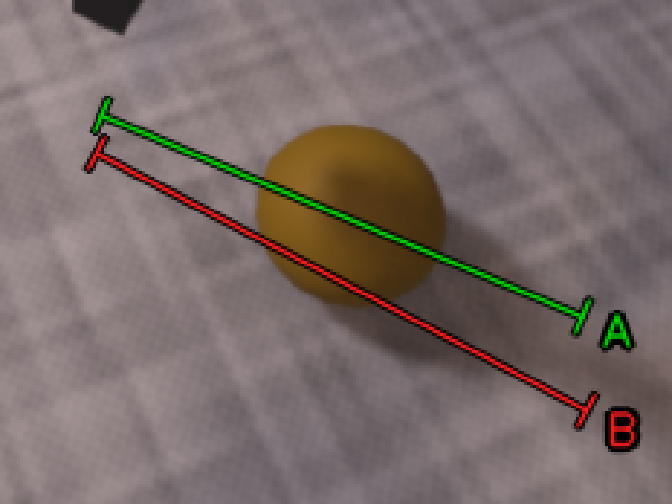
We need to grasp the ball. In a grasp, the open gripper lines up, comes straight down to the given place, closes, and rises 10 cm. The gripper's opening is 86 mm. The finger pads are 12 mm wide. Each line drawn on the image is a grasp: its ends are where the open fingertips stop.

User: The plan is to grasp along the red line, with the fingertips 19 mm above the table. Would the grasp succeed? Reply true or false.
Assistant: false
